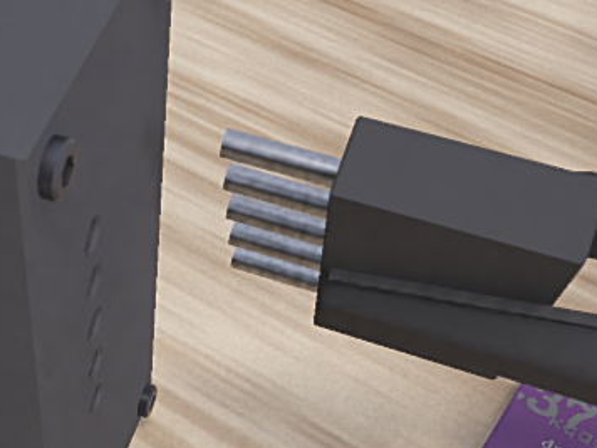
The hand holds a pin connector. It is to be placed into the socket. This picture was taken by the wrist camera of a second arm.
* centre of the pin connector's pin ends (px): (230, 206)
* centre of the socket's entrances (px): (94, 325)
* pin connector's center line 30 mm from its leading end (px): (478, 277)
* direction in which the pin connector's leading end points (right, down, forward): [-0.92, -0.32, 0.22]
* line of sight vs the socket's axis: 77°
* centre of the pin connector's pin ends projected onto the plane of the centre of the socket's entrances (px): (134, 182)
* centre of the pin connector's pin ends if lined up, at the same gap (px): (188, 352)
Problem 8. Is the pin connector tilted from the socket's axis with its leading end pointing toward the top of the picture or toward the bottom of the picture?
up
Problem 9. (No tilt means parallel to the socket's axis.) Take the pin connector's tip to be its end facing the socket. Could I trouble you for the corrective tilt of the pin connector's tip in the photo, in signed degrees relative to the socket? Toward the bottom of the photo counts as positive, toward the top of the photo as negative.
+2°
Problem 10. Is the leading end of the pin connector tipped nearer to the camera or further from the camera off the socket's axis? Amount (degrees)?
further, 2°
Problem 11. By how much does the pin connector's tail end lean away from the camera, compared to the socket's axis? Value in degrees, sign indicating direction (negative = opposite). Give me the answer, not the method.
-2
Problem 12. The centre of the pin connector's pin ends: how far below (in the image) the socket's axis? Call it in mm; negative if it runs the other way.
-18.3
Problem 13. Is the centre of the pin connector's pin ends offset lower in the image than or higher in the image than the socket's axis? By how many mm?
higher, 18.3 mm
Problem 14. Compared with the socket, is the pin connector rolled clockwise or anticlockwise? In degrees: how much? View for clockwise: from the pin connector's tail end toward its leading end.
anticlockwise, 22°
